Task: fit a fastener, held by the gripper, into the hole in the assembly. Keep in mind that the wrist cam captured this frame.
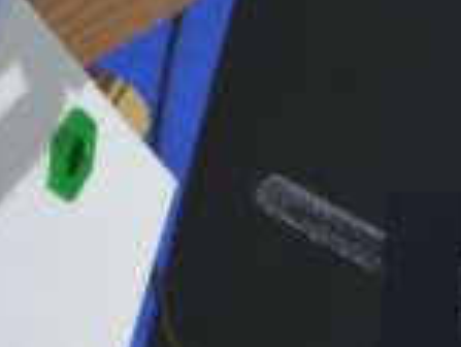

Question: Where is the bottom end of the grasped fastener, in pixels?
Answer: [269, 190]
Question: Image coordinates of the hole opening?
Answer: [77, 156]
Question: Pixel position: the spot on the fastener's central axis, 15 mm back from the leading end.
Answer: [348, 236]
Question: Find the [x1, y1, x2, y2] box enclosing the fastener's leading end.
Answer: [256, 174, 281, 206]
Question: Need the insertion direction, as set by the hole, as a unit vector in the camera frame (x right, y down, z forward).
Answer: [-0.98, -0.19, 0.11]
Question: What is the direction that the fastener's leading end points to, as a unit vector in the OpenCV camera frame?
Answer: [-0.77, -0.30, 0.56]
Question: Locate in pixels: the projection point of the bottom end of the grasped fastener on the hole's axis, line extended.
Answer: [266, 203]
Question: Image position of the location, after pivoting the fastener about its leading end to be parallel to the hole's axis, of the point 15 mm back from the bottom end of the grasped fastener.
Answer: [374, 214]
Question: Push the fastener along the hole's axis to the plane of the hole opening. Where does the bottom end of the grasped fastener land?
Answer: [80, 144]
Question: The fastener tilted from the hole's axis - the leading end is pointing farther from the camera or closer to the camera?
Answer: farther
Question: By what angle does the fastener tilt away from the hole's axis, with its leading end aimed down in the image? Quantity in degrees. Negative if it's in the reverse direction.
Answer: -14
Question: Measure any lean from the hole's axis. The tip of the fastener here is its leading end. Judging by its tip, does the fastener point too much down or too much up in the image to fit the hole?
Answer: up
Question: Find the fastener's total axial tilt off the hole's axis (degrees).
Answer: 30
